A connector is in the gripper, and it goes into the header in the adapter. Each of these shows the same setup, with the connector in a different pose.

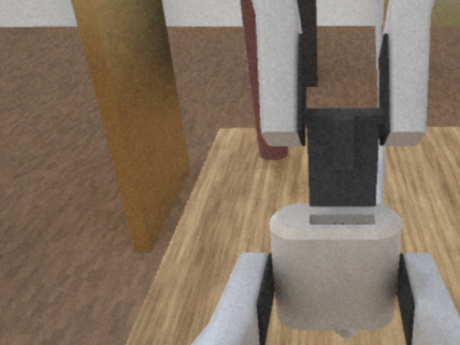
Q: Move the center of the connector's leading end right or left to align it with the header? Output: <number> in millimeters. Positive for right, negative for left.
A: 0
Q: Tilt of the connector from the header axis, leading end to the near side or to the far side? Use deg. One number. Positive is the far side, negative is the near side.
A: 0.0
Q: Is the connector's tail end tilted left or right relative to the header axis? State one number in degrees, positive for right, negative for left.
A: 0.0
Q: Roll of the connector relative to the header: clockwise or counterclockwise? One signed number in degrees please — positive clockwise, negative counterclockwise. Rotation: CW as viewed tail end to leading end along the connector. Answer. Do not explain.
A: 0.0
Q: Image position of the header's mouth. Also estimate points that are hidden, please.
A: (342, 219)
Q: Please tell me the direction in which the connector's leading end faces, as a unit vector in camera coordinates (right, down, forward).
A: [0.00, 0.87, 0.49]

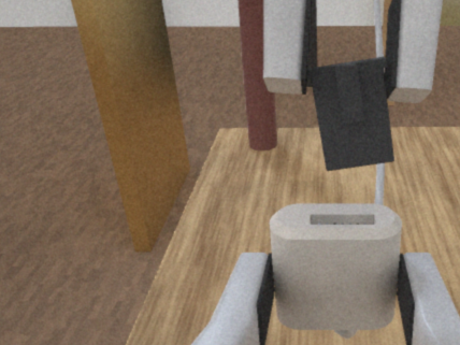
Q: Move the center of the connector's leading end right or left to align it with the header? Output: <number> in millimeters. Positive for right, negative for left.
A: -4
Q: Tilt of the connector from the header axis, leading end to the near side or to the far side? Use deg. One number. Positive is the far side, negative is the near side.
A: -10.2
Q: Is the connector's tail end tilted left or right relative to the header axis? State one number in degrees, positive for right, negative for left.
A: -9.2
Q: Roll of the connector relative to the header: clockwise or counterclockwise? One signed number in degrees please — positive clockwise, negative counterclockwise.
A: 0.0
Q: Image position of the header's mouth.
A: (342, 219)
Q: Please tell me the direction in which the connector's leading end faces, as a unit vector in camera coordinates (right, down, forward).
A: [0.15, 0.93, 0.32]

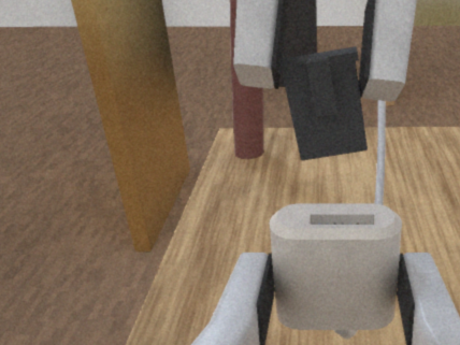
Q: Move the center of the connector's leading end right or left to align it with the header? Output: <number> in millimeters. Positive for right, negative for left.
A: 2
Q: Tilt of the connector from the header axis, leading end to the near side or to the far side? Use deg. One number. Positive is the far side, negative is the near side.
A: 0.1
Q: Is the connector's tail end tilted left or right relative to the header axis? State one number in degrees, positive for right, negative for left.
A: -9.0
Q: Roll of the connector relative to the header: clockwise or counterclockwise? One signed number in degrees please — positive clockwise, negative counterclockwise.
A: -2.1
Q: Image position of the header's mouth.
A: (342, 219)
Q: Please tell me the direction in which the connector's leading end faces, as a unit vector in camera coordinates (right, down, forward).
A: [0.16, 0.86, 0.49]

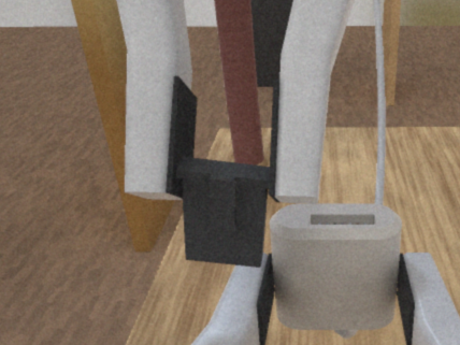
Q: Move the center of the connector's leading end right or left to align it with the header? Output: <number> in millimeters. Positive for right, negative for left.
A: 29
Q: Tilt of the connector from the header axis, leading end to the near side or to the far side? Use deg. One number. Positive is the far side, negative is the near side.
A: 6.7
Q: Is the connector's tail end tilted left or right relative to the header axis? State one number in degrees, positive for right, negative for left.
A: 7.3
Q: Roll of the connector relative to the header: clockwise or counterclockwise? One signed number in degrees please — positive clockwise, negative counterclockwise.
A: 0.0
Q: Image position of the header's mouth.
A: (342, 219)
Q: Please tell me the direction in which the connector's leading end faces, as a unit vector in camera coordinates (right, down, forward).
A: [-0.14, 0.81, 0.57]

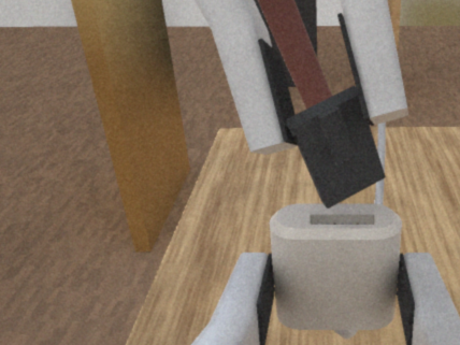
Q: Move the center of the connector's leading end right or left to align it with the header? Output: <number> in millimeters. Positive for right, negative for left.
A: -3
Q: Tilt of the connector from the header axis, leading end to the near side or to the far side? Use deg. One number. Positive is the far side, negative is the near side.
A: 8.9
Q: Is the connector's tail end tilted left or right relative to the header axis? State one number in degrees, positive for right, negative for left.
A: -17.0
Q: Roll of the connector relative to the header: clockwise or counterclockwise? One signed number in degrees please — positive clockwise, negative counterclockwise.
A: -22.8
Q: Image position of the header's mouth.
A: (342, 219)
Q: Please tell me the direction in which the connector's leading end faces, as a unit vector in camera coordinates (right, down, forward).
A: [0.30, 0.75, 0.59]

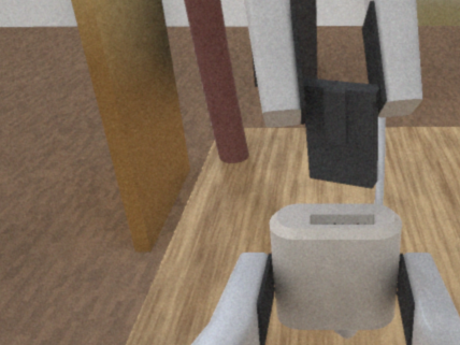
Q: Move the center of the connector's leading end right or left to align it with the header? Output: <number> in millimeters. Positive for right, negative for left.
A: 0
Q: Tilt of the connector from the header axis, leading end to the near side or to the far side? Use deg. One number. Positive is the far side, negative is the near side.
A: 1.7
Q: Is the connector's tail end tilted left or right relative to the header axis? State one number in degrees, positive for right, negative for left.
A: -2.1
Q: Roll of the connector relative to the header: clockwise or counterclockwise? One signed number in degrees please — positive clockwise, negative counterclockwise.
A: 21.4
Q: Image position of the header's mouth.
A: (342, 219)
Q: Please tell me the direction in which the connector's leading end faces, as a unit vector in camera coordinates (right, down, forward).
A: [0.04, 0.85, 0.52]
